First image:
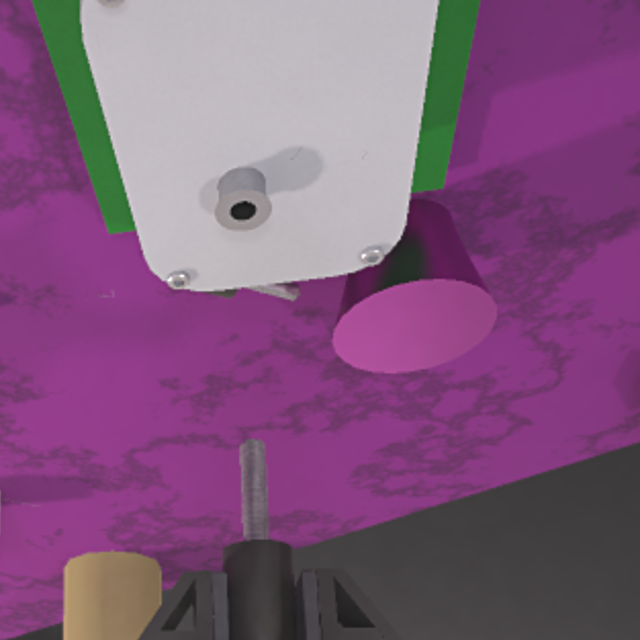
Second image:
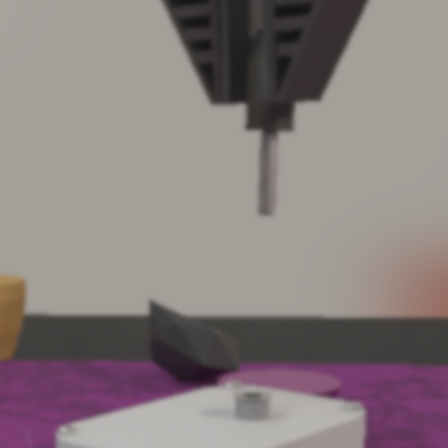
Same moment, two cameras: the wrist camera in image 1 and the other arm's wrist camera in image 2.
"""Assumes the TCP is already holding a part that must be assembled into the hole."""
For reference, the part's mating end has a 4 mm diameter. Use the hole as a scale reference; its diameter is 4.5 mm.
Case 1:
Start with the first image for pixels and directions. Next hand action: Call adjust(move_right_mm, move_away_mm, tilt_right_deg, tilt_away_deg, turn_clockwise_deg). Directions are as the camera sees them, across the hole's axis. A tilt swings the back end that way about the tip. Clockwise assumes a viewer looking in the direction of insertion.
adjust(0.3, -3.8, 1, -2, 0)
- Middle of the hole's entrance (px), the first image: [243, 210]
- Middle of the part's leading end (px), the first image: [252, 442]
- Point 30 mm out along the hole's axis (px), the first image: [250, 368]
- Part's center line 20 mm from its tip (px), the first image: [257, 563]
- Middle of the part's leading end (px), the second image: [266, 214]
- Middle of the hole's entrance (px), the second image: [252, 395]
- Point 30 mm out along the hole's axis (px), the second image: [253, 265]
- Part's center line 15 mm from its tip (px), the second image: [268, 145]
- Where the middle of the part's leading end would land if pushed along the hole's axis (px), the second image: [263, 392]
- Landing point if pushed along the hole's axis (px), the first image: [242, 226]
